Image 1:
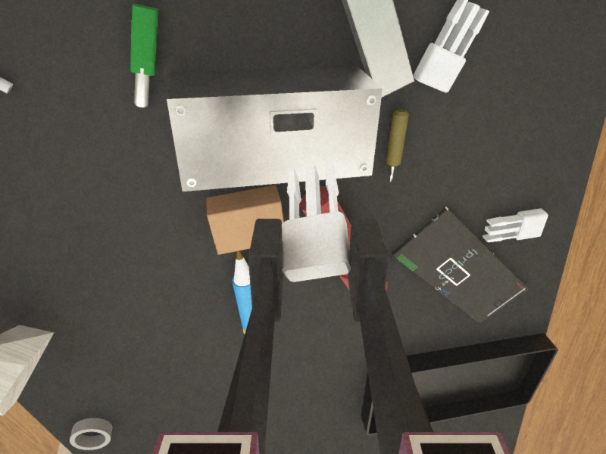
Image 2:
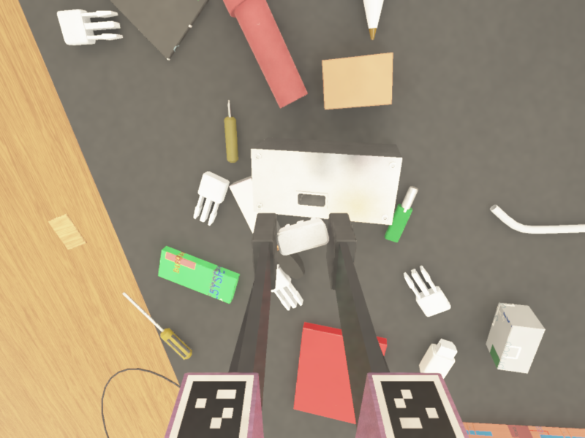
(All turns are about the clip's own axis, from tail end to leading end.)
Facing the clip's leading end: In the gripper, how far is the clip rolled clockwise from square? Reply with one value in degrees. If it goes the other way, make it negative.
16

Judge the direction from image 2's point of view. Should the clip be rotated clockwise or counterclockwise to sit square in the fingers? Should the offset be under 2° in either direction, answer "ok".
clockwise
